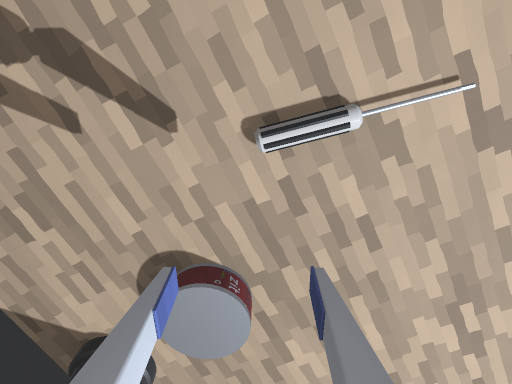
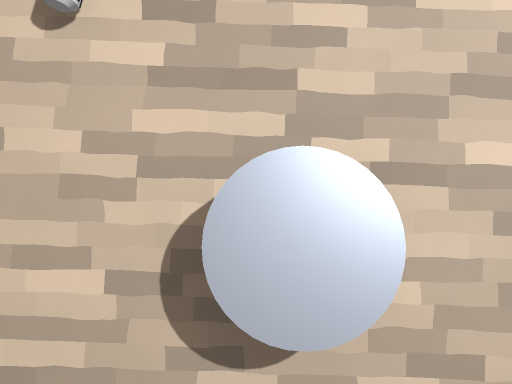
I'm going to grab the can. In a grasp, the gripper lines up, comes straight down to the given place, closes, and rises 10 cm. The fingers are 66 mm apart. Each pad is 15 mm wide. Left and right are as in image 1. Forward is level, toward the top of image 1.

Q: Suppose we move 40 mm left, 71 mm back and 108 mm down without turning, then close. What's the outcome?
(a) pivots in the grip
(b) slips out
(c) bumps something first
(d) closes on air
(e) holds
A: b

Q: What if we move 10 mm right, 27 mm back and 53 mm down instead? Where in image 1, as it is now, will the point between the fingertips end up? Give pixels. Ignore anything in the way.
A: [263, 261]

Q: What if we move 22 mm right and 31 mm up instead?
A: [292, 327]

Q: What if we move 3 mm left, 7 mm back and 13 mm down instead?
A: [239, 274]

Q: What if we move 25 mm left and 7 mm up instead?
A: [190, 286]
